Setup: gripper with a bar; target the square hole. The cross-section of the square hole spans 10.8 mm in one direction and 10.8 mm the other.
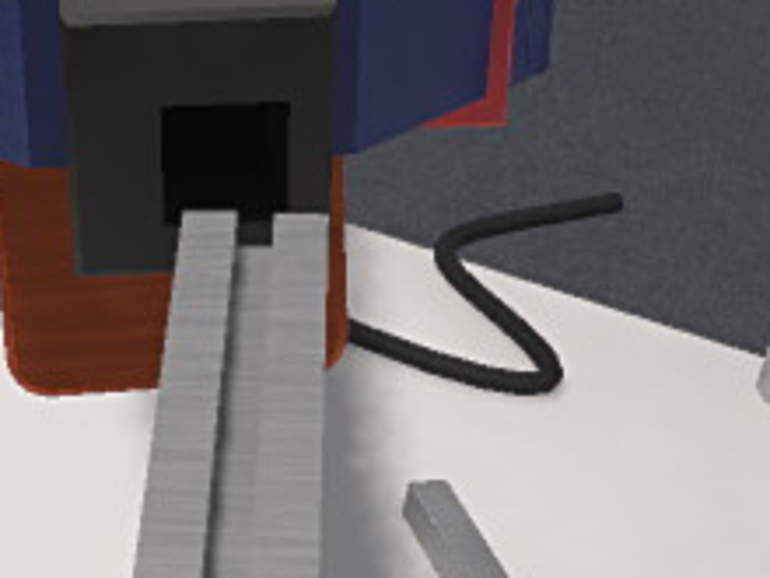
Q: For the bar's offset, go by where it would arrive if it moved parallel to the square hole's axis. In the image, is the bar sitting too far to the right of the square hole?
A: Yes

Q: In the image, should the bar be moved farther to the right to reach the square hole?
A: No

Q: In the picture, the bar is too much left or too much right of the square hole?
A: Too much right

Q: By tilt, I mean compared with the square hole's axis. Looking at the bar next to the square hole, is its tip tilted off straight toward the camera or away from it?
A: Its tip is tilted off toward the camera.

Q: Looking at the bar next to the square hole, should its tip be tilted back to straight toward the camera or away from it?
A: Its tip should be tilted back away from the camera.

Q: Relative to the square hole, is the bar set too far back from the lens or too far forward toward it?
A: Too far forward toward the lens, 1.6 mm.

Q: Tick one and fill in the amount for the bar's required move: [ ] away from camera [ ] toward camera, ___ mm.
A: Away from camera, 1.6 mm

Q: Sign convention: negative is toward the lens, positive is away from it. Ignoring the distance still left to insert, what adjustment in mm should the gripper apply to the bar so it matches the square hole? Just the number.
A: 1.6

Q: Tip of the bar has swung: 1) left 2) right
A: 2

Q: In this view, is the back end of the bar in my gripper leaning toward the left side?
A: Yes

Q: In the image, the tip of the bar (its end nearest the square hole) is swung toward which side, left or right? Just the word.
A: right
